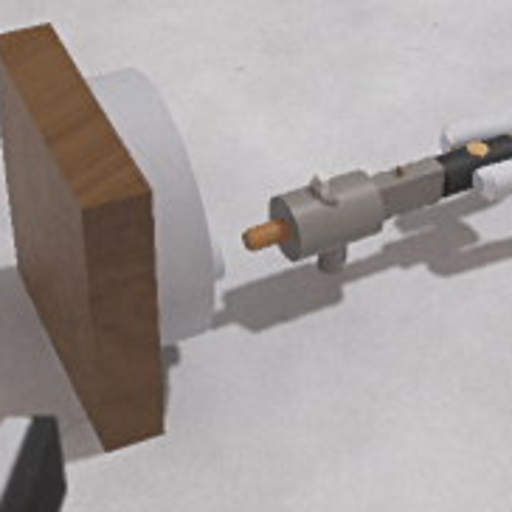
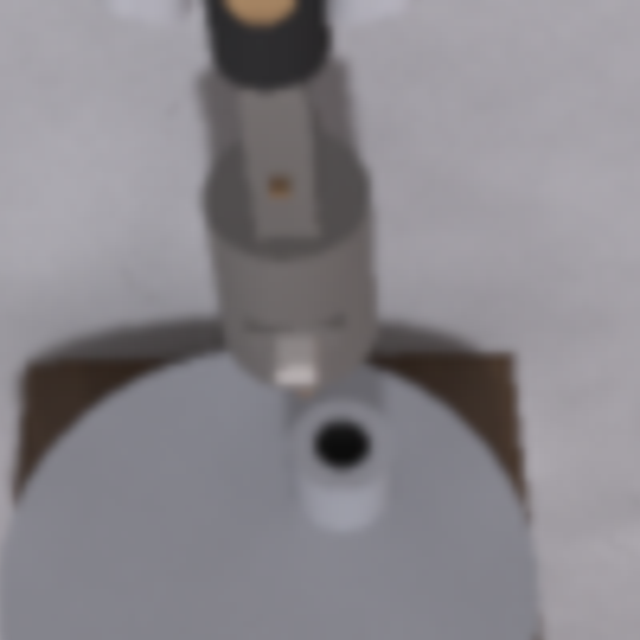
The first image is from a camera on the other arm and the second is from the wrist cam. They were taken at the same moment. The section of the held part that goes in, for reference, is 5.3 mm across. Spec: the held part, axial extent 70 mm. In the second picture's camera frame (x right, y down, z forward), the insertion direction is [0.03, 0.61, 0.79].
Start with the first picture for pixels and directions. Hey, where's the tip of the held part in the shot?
[246, 241]
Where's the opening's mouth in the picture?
[214, 254]
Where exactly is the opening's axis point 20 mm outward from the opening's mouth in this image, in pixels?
[300, 228]
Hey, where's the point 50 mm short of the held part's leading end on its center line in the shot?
[440, 177]
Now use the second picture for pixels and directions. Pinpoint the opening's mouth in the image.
[341, 444]
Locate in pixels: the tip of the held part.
[305, 376]
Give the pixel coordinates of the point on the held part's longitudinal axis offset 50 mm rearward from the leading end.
[270, 37]
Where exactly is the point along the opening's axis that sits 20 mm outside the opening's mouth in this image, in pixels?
[342, 336]
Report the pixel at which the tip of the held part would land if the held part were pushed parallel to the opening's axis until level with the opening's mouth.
[307, 422]
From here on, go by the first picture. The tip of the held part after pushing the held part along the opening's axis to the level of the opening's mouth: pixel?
[207, 253]
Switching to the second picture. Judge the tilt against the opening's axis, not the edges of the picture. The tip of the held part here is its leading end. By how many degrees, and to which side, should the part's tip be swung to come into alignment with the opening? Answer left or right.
2.5 degrees, left
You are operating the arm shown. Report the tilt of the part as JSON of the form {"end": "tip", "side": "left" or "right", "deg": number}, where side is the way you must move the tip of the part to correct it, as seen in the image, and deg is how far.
{"end": "tip", "side": "left", "deg": 2.5}
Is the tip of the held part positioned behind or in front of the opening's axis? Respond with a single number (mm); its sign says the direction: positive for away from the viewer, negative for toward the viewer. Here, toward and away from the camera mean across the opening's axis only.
2.7
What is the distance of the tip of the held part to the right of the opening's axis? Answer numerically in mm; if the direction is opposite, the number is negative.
-3.6
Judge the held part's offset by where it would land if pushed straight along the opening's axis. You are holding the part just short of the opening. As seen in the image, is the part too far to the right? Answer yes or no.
No
